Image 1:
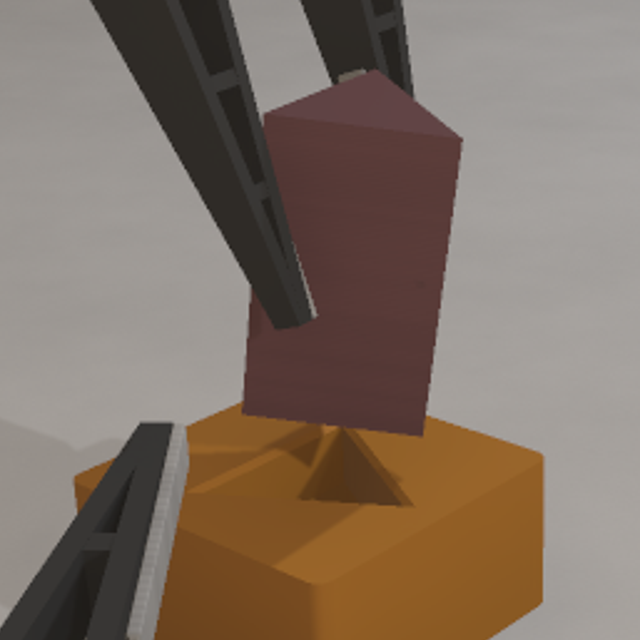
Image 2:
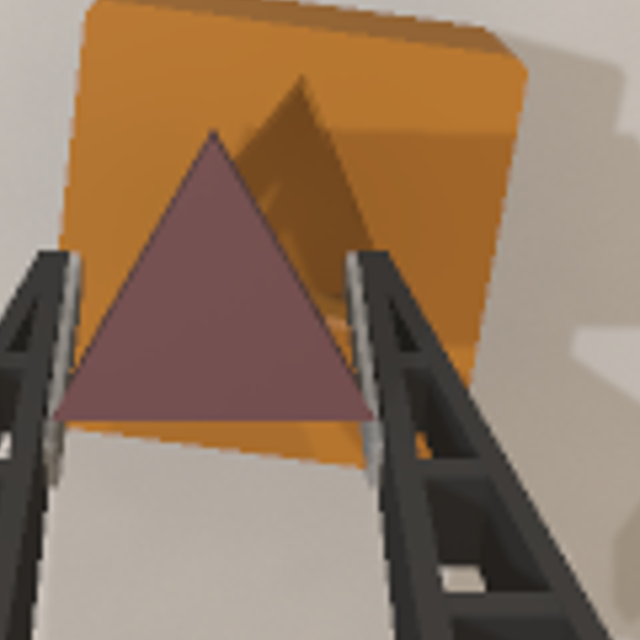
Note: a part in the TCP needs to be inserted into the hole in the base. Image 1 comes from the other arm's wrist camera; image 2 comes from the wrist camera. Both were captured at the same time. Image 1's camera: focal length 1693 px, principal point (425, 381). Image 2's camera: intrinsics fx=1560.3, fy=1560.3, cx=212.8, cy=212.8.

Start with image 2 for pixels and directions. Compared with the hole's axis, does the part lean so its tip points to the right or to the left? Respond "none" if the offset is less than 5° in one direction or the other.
none
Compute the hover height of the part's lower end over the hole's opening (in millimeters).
8.9 mm
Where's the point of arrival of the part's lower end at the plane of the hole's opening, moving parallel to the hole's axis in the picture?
(215, 245)
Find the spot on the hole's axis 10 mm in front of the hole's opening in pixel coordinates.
(280, 261)
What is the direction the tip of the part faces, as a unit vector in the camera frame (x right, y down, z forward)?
[0.00, -0.08, 1.00]
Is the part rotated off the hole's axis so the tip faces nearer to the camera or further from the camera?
Further
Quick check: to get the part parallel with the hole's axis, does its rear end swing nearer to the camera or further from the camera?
Further
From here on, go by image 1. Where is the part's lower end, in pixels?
(337, 399)
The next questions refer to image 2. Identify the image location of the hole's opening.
(279, 239)
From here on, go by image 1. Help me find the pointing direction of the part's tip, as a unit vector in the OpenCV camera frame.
[-0.11, 0.86, 0.49]
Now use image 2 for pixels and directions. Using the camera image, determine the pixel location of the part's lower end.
(213, 265)
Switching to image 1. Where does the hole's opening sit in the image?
(315, 469)
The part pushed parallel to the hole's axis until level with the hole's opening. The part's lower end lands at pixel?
(339, 450)
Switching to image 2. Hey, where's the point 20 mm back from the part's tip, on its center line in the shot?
(213, 286)
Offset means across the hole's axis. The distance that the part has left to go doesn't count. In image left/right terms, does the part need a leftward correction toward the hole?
No
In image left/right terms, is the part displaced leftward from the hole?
Yes
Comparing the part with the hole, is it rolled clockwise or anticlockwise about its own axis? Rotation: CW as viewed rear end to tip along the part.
Anticlockwise
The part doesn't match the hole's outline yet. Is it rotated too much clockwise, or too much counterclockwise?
It's rotated too much counterclockwise.
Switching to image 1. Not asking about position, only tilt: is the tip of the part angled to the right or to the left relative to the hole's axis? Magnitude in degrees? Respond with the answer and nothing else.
Left, 7°
